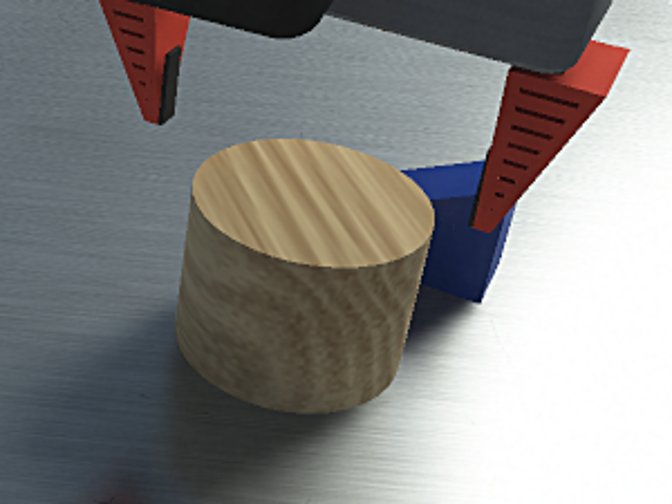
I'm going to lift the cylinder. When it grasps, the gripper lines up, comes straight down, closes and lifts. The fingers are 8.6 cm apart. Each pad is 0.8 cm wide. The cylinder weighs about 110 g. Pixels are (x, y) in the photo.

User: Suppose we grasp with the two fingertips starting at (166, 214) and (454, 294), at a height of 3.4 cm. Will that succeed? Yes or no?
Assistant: Yes
